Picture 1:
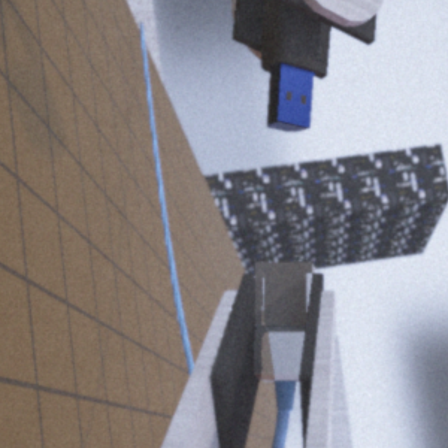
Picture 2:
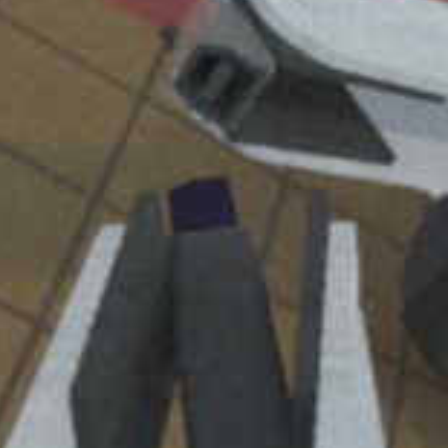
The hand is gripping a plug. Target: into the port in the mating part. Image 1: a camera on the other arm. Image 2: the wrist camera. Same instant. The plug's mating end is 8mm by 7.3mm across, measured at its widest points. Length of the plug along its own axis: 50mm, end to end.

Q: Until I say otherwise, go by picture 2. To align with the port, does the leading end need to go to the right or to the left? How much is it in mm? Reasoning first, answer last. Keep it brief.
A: Leading end at (199, 205), port at (217, 83)
Gap along the axis ≈ 30.5 mm
Pushed straight in, it lands at (223, 90)
Its miss has a component of 7.2 px to the right
Scale that way ≈ 7.35 px/mm
Offset = 7.2 / 7.35 = 1.0 mm
Answer: Left, 1.0 mm
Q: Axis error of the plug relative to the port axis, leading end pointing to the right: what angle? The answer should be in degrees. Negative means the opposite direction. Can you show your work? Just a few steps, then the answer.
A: Leading end at (199, 205)
30 mm back along its center line: (228, 370)
If it were straight, that would be at (168, 361)
The difference has a component of 61.5 px to the right
At about 9.97 px/mm, that's 61.5 / 9.97 = 6.2 mm
Its rear end leans asin(6.2 / 30) = 12° that way, so its leading end points to the left
Answer: -12
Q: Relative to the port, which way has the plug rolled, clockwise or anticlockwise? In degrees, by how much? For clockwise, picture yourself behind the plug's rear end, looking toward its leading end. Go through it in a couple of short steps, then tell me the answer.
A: Across its leading end, its midline runs from (168, 209) to (230, 202)
Matched to the port, that would run from (173, 193) to (225, 217)
So it's rolled about 36° anticlockwise
Answer: Anticlockwise, 36°
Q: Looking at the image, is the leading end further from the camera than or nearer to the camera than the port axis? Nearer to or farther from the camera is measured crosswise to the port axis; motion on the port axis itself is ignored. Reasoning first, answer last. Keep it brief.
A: Picture 2: leading end at (199, 205), port at (217, 83)
Picture 1: leading end at (285, 127), port at (286, 268)
Let g be the gap along the axis, d the offset away from picture 2's camera, and s the offset to the right in picture 2
s ≈ 1.0 mm
In picture 2 it looks 14.5 mm out along the axis: 0.45 g + 0.89 d - 0.01 s = 14.5
In picture 1 it looks 30.0 mm out along the axis: 0.98 g + 0.06 d + 0.21 s = 30.0
Solving: g = 30.3 mm, d = 1.0 mm
Answer: Further
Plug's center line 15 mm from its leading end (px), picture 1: (290, 56)
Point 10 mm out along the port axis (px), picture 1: (287, 222)
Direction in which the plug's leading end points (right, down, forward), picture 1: [-0.07, 0.99, 0.08]
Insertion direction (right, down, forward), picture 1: [0.00, 0.99, -0.11]
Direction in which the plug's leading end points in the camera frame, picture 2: [-0.22, -0.60, 0.77]
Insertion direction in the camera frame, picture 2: [-0.02, -0.57, 0.82]
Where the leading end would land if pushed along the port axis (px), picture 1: (283, 266)
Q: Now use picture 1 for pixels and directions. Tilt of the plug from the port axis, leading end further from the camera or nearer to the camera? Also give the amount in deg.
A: Further, 12°
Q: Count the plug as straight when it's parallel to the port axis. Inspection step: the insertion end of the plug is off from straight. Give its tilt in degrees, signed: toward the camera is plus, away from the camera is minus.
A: -12°
